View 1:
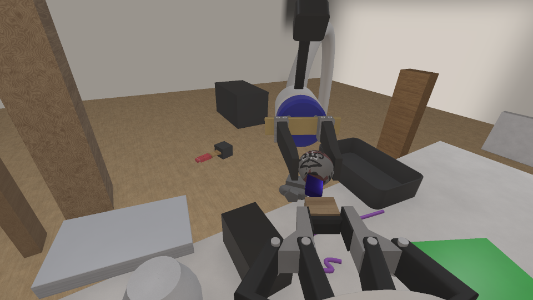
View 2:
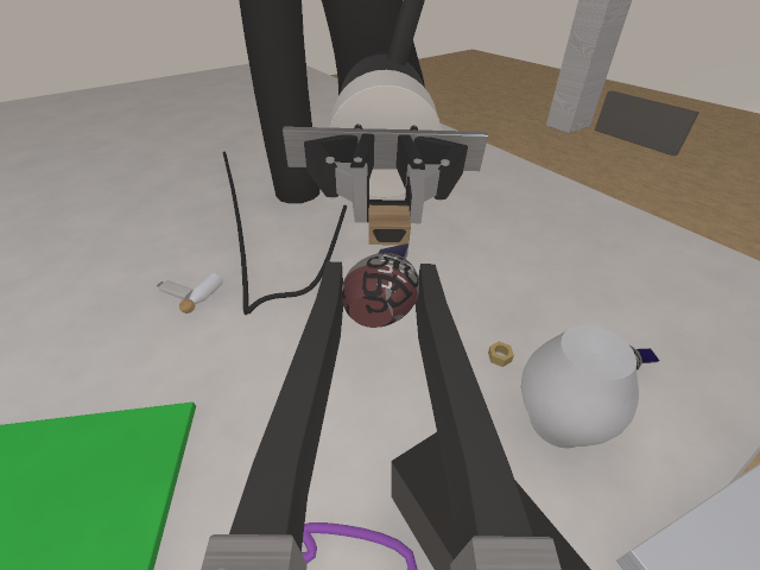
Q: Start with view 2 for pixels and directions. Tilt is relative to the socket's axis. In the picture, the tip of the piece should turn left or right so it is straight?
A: left

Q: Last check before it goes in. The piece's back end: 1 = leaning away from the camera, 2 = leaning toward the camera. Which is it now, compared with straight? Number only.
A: 2

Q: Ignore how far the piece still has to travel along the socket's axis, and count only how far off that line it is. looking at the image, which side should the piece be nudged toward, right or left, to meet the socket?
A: left

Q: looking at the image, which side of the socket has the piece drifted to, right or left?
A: right

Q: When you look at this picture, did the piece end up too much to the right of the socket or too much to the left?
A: right

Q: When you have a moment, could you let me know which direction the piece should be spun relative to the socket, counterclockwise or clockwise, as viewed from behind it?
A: Clockwise
